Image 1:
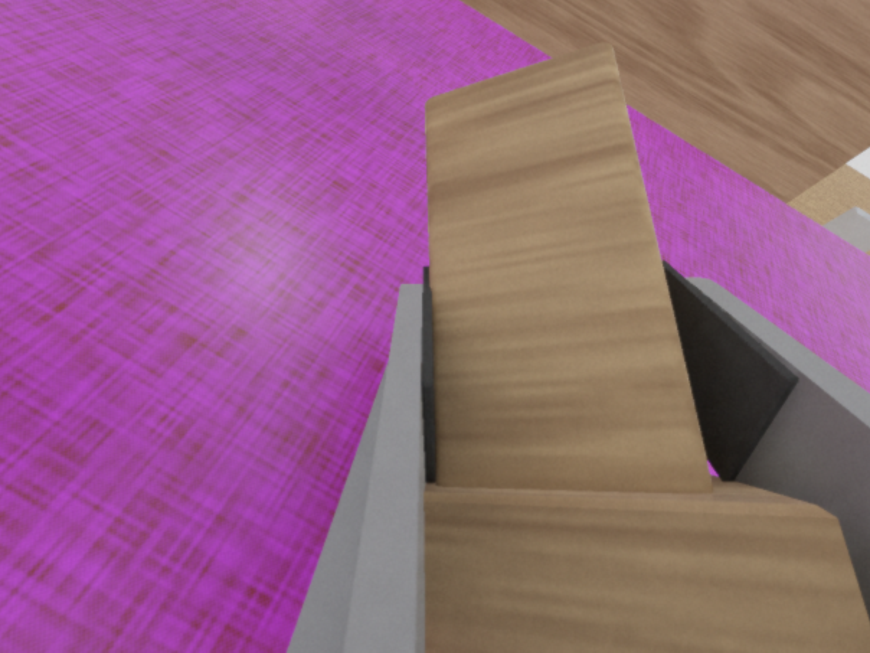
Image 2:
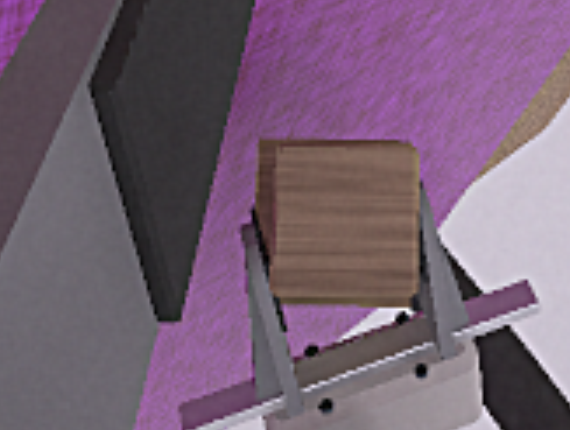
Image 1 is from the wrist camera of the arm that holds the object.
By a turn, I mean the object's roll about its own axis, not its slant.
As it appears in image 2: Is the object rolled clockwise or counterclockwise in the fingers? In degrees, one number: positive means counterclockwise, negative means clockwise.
-18.5
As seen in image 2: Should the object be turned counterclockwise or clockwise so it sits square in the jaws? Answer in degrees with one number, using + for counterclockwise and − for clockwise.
18.5
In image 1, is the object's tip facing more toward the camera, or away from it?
Away
